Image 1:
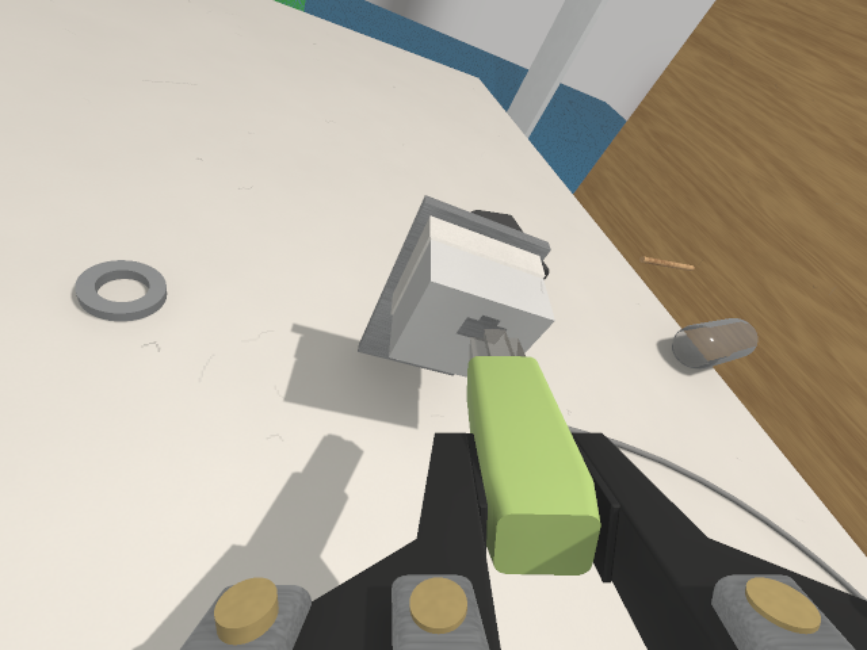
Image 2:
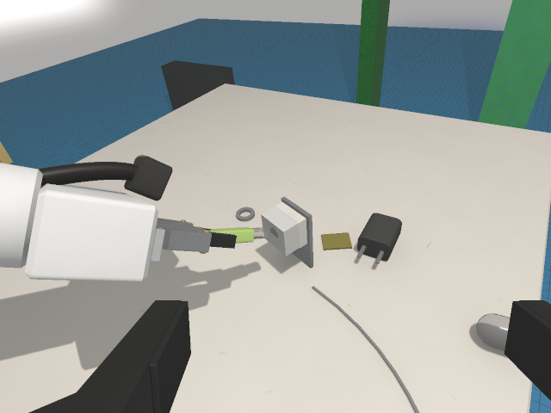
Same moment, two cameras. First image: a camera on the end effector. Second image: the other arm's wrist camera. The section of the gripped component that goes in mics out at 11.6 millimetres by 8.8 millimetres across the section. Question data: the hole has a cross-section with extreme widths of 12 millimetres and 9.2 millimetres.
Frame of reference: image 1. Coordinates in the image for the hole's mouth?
[481, 331]
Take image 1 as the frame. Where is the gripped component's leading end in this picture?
[493, 349]
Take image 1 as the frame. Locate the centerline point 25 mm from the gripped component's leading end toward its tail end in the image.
[508, 407]
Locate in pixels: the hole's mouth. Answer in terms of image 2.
[274, 232]
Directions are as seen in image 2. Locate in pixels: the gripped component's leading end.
[264, 233]
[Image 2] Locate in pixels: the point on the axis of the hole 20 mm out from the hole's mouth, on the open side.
[257, 242]
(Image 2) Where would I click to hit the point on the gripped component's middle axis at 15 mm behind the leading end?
[250, 234]
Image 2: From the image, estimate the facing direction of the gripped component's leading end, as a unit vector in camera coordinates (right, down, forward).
[0.86, -0.02, 0.52]
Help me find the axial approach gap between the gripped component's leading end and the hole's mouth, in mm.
10.3
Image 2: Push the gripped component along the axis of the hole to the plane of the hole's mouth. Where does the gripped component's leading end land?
[273, 228]
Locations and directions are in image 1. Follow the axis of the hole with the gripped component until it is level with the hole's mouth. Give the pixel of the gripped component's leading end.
[489, 319]
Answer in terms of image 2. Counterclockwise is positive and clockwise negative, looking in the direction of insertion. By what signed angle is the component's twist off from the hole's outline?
+23°
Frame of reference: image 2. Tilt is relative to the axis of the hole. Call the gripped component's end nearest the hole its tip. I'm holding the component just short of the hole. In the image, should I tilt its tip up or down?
Up
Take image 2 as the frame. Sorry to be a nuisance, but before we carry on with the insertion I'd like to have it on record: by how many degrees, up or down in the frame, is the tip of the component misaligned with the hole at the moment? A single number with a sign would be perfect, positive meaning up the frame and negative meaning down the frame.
-23°
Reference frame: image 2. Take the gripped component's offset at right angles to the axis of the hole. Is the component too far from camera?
No
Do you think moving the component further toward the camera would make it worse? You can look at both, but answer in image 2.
Yes
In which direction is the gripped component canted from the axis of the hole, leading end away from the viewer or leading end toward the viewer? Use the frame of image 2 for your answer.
Away
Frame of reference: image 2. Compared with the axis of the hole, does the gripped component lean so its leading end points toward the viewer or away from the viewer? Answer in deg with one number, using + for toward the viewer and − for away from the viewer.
-10
